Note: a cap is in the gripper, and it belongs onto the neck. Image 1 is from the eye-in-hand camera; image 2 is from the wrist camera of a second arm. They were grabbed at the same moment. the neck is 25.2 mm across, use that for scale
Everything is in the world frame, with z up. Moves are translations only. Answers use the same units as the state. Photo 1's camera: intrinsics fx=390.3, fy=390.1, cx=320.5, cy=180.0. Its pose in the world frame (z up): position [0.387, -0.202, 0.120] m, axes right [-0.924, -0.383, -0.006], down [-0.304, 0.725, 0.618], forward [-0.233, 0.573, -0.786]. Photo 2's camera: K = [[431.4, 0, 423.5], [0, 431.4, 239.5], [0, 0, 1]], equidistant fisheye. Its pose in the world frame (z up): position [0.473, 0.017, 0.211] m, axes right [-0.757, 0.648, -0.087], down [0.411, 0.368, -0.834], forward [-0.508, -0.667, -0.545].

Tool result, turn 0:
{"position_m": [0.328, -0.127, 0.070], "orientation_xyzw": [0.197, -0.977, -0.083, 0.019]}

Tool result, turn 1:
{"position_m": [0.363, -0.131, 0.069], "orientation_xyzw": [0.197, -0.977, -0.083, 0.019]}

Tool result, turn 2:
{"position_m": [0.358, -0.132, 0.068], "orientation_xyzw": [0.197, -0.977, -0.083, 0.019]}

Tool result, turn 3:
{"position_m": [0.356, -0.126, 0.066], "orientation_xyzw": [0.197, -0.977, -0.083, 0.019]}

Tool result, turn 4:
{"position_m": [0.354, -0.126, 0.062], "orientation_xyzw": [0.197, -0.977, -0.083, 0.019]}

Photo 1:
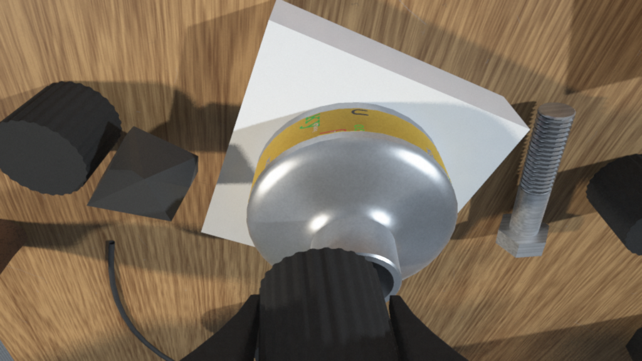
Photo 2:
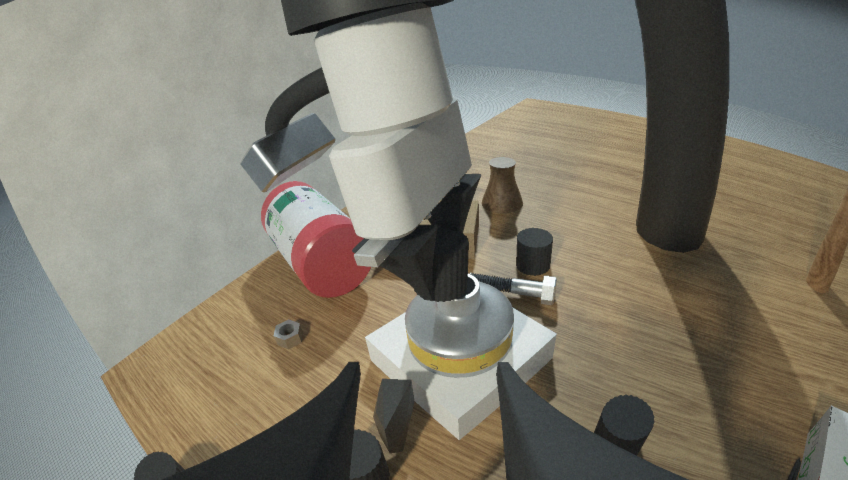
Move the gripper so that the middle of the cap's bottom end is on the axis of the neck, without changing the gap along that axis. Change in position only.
[-0.011, 0.002, 0.000]

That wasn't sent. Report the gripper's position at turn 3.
[0.356, -0.126, 0.066]

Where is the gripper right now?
[0.354, -0.126, 0.062]

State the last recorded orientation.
[0.197, -0.977, -0.083, 0.019]
